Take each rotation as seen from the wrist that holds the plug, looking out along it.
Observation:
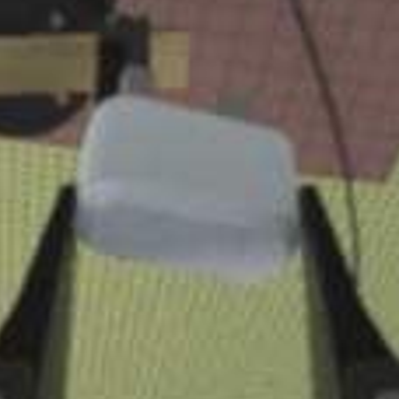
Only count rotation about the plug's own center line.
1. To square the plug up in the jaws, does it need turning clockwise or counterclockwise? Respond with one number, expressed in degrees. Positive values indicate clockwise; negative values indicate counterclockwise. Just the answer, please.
-18
